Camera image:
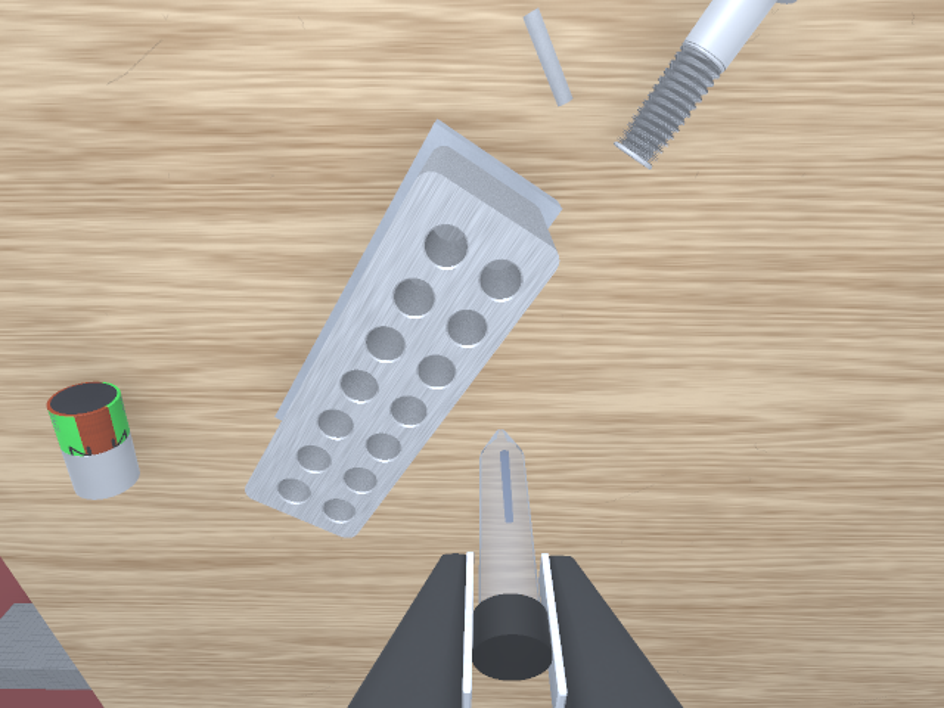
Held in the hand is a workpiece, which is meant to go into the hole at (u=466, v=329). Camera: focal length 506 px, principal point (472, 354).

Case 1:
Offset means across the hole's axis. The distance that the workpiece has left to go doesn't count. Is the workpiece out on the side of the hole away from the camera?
Yes

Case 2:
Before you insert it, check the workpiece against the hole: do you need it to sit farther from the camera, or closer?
Closer

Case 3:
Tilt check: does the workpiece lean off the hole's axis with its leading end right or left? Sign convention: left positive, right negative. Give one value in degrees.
0.0

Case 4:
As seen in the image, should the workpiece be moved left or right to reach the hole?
Left

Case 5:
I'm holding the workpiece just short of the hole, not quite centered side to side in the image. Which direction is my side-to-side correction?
Leftward.

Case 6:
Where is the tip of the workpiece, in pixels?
(500, 433)

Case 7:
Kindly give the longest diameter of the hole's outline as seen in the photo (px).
39 px

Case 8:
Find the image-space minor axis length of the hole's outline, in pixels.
35 px

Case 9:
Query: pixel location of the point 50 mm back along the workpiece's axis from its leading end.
(507, 571)

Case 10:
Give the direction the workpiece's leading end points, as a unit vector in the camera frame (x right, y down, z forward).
[0.02, -0.49, 0.87]

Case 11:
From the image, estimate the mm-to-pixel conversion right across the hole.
2.7

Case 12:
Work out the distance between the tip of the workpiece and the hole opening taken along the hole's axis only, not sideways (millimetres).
40.4 mm

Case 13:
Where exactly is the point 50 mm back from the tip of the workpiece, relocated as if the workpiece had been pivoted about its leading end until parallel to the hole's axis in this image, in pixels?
(507, 571)

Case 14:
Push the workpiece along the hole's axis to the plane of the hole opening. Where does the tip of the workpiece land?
(497, 367)
